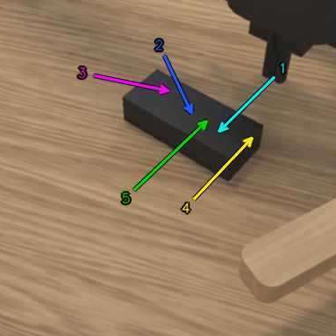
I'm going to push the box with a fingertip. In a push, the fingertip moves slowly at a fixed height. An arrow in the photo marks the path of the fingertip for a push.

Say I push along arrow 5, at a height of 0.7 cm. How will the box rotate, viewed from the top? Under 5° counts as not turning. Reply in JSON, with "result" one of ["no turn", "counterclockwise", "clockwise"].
{"result": "counterclockwise"}
